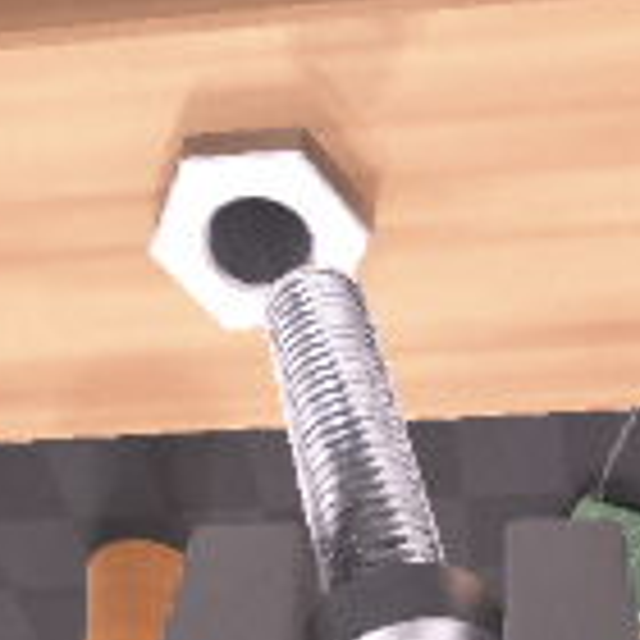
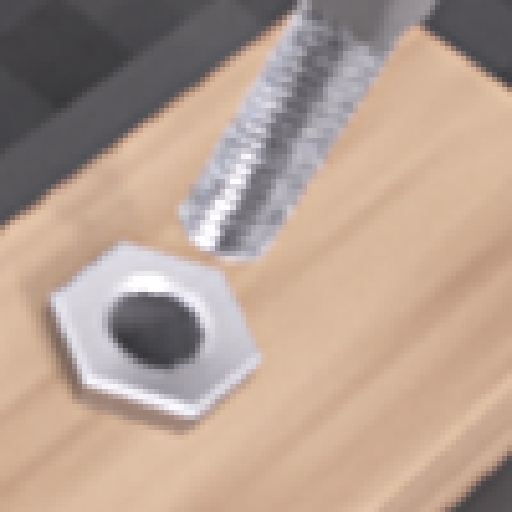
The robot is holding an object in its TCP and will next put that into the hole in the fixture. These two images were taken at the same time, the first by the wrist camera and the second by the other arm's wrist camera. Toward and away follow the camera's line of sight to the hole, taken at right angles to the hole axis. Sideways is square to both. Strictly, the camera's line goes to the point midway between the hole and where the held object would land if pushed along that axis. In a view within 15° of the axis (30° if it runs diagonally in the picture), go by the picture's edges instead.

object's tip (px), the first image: [314, 306]
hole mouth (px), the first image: [258, 247]
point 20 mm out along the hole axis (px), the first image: [227, 418]
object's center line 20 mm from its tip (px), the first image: [360, 482]
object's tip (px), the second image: [222, 232]
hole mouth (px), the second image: [157, 323]
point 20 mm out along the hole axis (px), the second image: [227, 176]
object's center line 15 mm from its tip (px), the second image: [305, 95]
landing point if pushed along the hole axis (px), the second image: [194, 290]
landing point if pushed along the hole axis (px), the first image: [323, 240]
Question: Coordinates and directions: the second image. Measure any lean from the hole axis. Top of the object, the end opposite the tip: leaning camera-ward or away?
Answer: Away
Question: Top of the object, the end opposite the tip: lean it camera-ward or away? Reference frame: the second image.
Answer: Camera-ward
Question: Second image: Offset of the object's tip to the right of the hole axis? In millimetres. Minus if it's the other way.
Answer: 2
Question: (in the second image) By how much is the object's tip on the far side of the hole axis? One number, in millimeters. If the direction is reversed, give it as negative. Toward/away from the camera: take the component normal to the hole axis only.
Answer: 5
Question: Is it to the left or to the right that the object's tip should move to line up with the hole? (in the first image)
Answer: left
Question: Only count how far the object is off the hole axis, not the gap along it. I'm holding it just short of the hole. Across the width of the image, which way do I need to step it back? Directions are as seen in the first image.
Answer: To the left.
